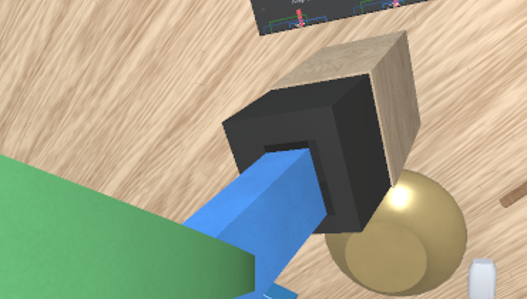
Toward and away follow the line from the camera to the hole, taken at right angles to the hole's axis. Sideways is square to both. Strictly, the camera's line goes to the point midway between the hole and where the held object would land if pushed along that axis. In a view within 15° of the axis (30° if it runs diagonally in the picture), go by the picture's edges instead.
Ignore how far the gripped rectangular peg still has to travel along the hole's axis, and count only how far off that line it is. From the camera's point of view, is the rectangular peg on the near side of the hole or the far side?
The far side.
